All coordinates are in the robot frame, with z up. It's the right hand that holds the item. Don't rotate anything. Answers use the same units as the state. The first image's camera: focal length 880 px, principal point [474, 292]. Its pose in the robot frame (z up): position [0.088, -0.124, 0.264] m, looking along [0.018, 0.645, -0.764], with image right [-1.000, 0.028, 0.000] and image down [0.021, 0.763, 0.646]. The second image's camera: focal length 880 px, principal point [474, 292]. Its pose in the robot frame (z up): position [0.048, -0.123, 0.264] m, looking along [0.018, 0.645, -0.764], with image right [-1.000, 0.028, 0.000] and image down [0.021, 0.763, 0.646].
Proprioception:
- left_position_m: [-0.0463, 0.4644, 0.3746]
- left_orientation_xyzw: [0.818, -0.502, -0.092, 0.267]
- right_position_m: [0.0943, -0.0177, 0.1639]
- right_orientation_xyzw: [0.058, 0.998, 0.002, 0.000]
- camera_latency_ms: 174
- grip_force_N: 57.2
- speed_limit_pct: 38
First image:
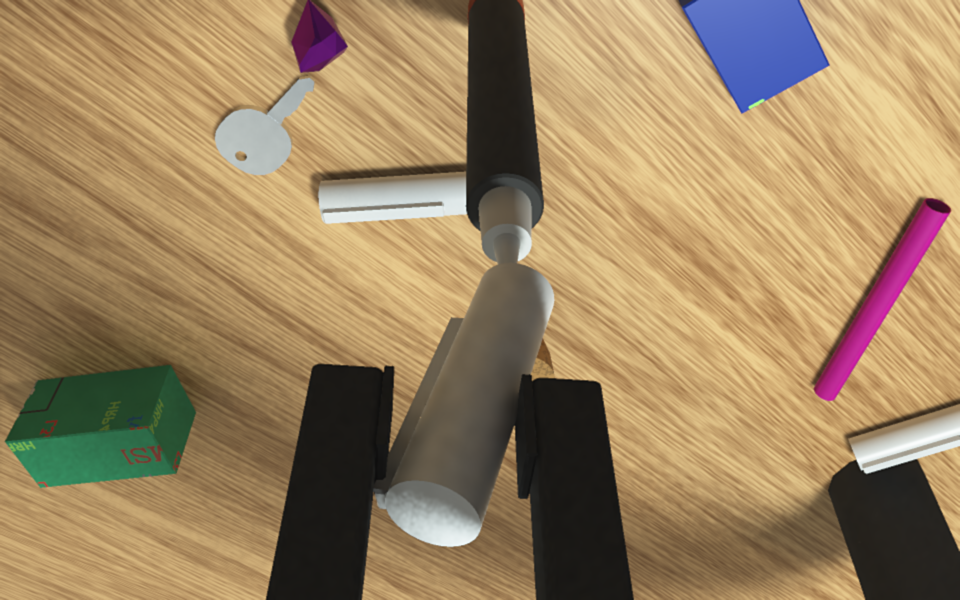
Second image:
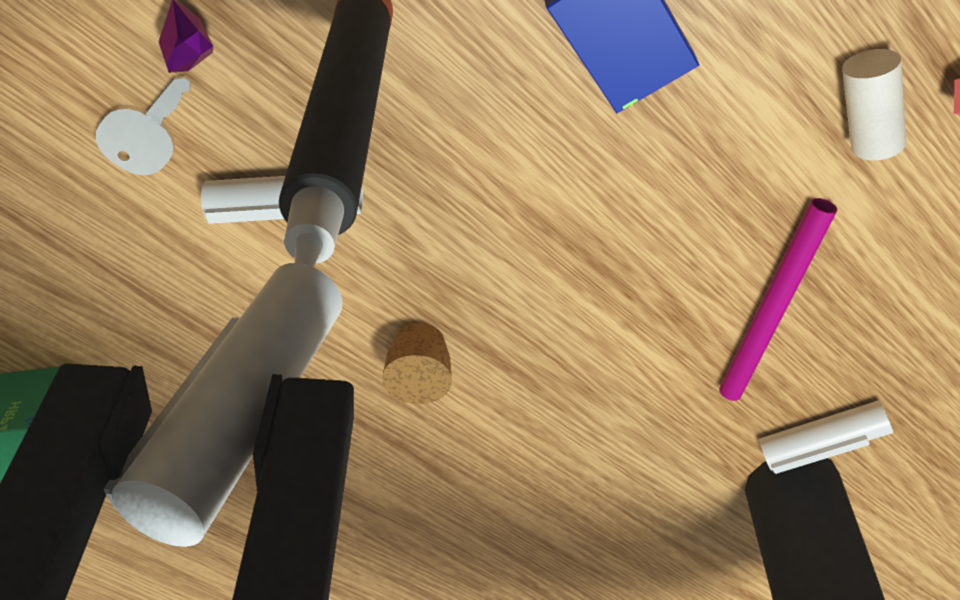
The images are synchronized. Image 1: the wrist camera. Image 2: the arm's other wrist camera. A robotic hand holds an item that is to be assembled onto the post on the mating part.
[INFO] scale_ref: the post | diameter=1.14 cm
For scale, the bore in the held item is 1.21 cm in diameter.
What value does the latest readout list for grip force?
57.2 N
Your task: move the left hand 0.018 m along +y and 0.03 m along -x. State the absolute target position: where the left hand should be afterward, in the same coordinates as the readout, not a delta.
[-0.0763, 0.4824, 0.3746]
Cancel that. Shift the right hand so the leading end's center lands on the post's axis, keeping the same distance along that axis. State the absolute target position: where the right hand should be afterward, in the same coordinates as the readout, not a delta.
[0.0959, -0.0185, 0.1639]
